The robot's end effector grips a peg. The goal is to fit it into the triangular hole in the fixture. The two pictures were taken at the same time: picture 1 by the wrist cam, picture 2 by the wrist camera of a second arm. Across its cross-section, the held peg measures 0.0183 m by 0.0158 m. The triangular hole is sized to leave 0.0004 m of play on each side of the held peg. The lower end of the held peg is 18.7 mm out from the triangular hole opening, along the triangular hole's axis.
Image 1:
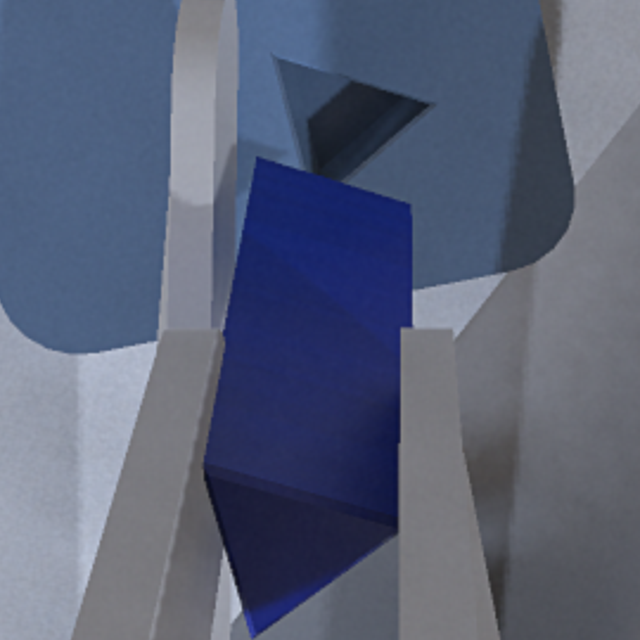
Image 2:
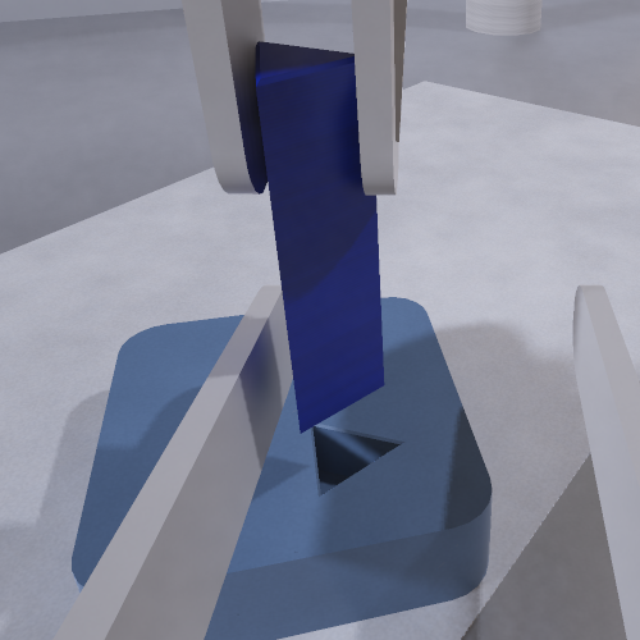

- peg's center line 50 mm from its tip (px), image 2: [303, 146]
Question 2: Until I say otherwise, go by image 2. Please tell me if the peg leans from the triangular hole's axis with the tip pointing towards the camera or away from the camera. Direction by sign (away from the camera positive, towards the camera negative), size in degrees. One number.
3
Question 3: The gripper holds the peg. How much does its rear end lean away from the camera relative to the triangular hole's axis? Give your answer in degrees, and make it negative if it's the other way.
-3
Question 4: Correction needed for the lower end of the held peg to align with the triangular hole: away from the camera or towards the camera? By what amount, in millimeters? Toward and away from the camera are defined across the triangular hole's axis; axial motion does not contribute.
away, 4.6 mm
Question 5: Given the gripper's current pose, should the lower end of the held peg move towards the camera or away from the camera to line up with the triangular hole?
away
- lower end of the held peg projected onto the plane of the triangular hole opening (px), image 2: [334, 470]
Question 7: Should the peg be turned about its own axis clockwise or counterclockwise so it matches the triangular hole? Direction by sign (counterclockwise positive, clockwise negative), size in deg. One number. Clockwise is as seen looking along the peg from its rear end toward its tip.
1
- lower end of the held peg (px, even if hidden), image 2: [327, 396]
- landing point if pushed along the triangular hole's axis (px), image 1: [328, 161]
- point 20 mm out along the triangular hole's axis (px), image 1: [333, 181]
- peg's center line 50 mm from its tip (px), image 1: [296, 457]
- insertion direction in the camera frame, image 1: [0.01, -0.39, 0.92]
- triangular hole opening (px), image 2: [344, 452]
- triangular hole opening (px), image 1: [340, 124]
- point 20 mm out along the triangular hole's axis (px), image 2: [338, 373]
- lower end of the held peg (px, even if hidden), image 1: [320, 218]
